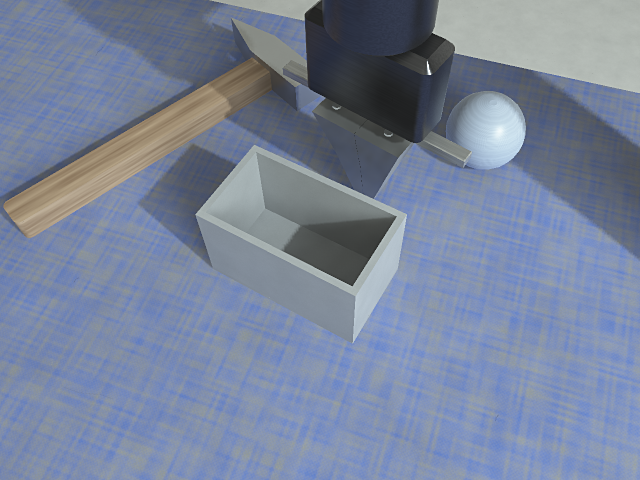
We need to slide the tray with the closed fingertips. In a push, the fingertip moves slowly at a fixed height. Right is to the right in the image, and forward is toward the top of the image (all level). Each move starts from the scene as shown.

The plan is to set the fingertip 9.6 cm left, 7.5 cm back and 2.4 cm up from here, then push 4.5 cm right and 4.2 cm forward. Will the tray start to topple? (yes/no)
no

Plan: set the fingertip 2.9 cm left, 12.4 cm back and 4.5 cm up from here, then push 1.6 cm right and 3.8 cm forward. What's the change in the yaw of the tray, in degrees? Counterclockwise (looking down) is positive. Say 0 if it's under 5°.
15

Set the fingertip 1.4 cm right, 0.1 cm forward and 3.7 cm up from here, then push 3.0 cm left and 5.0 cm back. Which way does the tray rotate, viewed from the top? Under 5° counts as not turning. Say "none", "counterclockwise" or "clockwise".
clockwise

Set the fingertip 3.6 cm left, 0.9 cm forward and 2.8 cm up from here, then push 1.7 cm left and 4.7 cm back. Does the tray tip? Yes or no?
No

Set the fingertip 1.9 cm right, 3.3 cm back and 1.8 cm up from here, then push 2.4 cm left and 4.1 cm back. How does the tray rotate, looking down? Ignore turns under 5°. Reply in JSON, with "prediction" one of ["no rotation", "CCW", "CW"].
{"prediction": "CW"}

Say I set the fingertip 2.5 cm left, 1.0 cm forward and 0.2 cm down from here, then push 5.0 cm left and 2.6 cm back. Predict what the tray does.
It slides, and turns counterclockwise by about 30° (seen from above).
